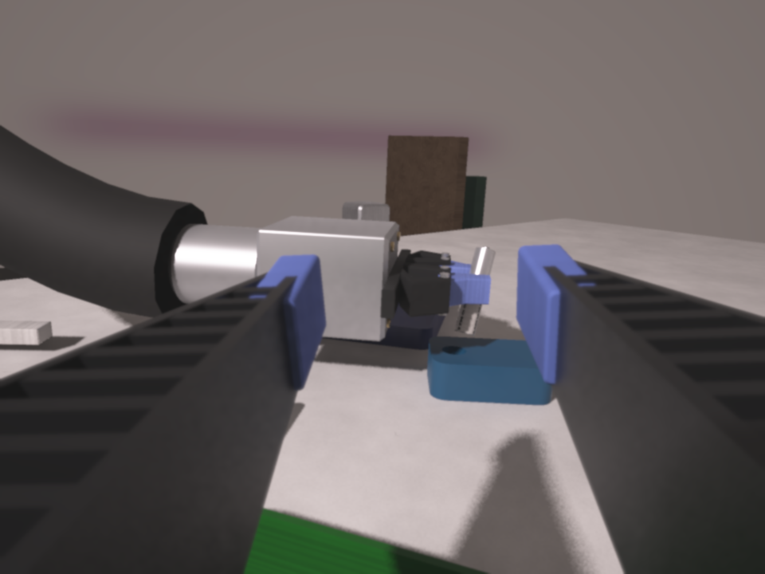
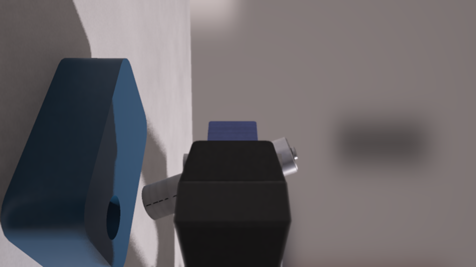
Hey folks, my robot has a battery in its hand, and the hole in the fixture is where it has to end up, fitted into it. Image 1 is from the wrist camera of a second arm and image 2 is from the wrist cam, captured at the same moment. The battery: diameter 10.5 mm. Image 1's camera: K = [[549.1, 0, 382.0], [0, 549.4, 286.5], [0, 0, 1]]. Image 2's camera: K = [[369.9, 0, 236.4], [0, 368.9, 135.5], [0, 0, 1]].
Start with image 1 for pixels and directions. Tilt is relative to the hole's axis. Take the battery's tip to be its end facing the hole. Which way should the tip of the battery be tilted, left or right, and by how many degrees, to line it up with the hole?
Right, 10 degrees
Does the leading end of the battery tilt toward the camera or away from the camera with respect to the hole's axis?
Toward
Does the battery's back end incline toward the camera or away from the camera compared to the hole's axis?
Away
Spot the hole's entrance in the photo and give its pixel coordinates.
(454, 350)
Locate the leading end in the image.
(464, 333)
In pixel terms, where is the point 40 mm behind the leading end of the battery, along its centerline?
(483, 257)
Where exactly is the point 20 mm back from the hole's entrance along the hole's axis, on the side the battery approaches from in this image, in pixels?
(457, 312)
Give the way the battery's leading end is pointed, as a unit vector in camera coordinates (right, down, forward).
[-0.26, 0.97, -0.04]
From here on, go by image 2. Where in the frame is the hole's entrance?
(113, 217)
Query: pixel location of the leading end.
(149, 203)
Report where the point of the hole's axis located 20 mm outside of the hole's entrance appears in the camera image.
(183, 217)
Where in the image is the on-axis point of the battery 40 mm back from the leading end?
(278, 158)
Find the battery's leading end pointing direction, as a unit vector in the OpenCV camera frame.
[-0.94, 0.33, 0.09]
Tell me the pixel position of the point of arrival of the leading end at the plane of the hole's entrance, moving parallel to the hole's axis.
(116, 203)
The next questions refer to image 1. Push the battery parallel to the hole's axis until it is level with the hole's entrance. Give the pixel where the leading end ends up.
(462, 350)
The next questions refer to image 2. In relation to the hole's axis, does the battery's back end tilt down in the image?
No
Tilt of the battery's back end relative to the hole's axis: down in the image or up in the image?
Up
